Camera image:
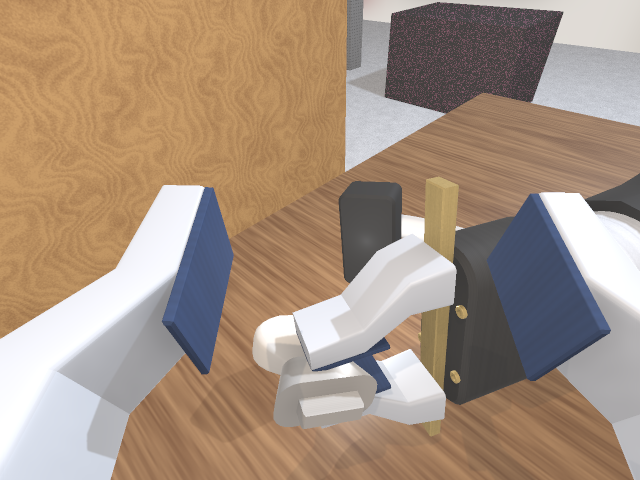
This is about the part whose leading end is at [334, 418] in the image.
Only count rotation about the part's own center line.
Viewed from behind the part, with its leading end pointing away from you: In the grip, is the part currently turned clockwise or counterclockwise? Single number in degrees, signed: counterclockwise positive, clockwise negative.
+16
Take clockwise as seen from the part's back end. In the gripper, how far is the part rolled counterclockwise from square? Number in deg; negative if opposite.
+16
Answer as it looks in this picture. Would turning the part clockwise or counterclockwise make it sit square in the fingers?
counterclockwise
